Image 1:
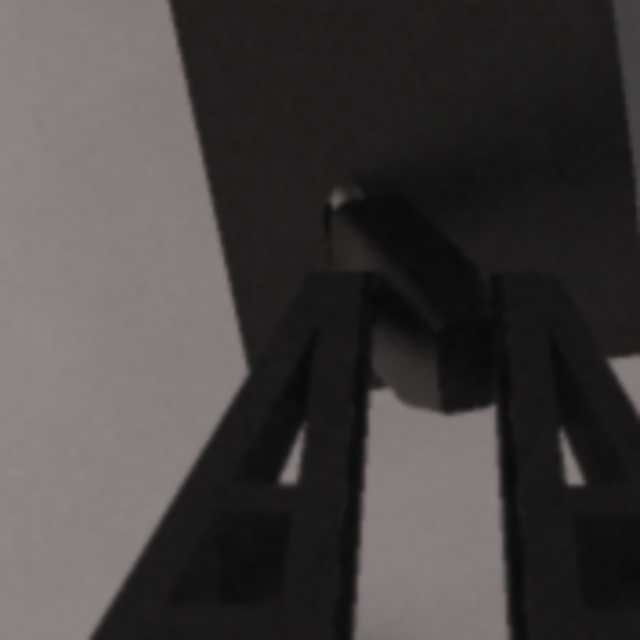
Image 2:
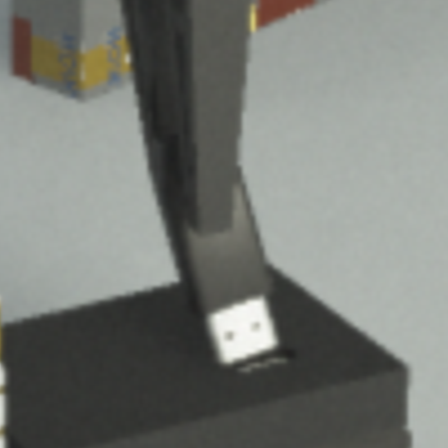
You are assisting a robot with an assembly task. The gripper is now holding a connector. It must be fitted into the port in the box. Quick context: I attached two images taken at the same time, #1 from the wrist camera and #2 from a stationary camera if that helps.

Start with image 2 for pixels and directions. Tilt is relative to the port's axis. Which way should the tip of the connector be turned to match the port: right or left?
Left
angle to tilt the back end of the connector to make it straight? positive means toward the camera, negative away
+14°
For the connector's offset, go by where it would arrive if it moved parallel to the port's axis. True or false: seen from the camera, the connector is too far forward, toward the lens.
True
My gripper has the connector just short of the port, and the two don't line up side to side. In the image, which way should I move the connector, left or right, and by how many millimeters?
Right, 2.0 mm
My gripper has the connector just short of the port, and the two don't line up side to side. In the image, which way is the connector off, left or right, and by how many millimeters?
Left, 2.0 mm
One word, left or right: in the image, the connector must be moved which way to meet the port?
right
